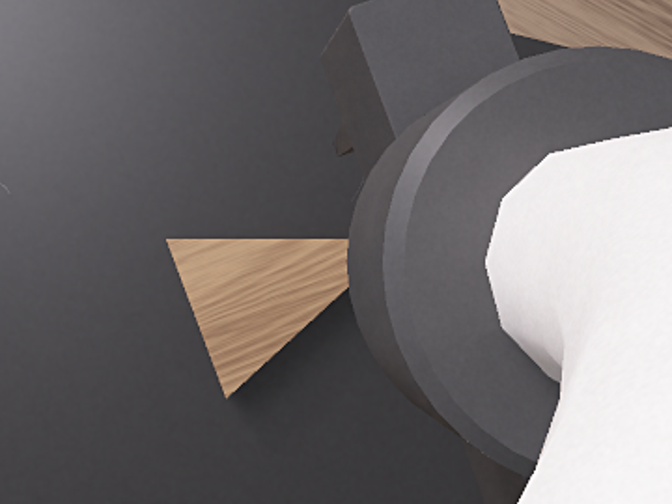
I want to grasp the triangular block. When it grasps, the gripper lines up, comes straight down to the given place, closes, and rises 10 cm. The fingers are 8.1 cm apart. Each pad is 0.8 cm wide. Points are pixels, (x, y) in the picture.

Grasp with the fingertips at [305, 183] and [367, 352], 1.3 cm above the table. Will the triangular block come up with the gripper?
Yes
